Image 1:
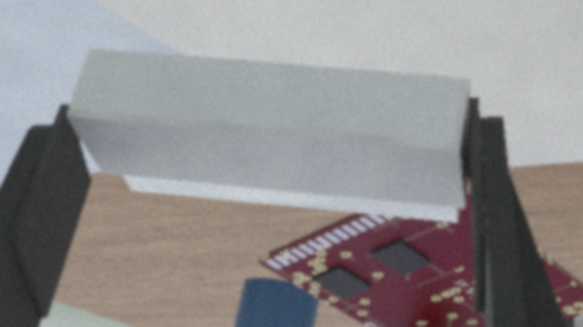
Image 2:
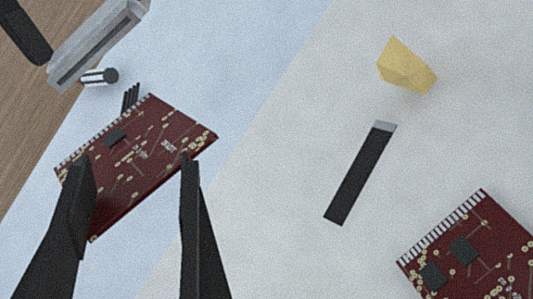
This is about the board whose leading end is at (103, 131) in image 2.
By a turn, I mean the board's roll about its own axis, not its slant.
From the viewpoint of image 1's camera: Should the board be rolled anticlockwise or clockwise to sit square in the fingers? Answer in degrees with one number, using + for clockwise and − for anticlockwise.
-32
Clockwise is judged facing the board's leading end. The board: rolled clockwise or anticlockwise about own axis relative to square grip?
clockwise
